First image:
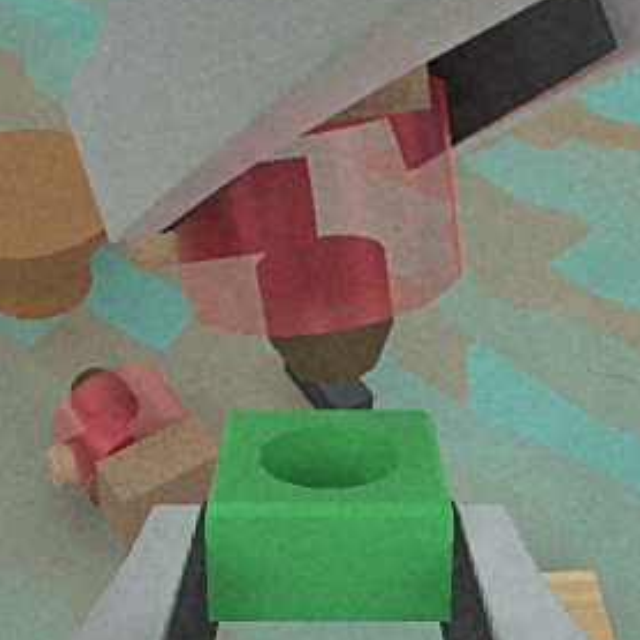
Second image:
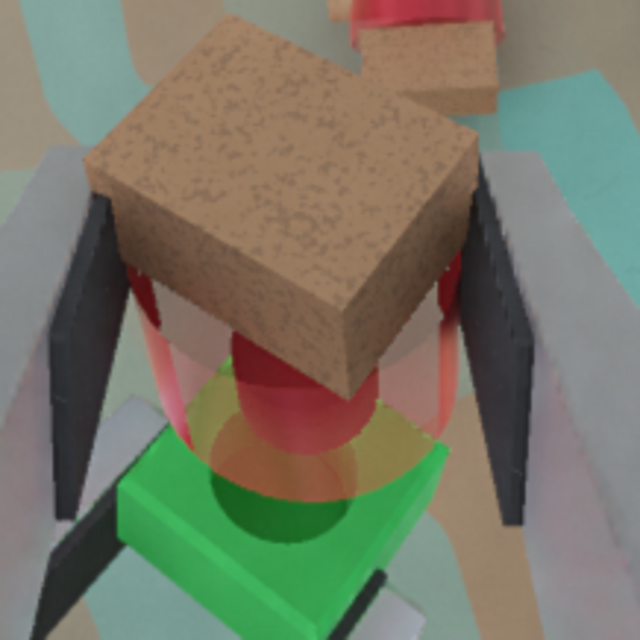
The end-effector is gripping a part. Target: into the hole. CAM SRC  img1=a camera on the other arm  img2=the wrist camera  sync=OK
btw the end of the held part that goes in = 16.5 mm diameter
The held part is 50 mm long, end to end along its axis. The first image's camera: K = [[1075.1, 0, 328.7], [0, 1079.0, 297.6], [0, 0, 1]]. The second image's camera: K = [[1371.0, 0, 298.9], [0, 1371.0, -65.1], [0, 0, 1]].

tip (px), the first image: (336, 362)
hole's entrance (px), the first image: (329, 455)
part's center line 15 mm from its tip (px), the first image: (319, 256)
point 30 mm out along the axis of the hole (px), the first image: (329, 236)
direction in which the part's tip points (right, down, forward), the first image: [0.14, 0.91, 0.38]
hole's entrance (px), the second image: (284, 467)
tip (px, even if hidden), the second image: (311, 409)
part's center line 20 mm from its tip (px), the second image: (300, 318)
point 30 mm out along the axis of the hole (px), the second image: (308, 342)
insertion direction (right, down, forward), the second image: [-0.10, 0.73, 0.68]
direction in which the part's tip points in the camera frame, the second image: [0.07, 0.74, 0.67]
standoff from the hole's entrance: 12 mm
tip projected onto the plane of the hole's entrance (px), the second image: (301, 457)
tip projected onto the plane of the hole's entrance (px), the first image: (335, 447)

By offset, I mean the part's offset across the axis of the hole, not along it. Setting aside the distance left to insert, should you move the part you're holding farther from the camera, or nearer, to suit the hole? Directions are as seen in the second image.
Nearer

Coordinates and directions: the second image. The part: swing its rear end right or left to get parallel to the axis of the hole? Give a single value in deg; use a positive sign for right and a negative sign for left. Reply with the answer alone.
9

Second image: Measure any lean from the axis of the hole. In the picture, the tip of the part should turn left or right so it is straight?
left

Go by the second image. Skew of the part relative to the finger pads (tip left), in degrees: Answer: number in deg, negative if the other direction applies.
-4
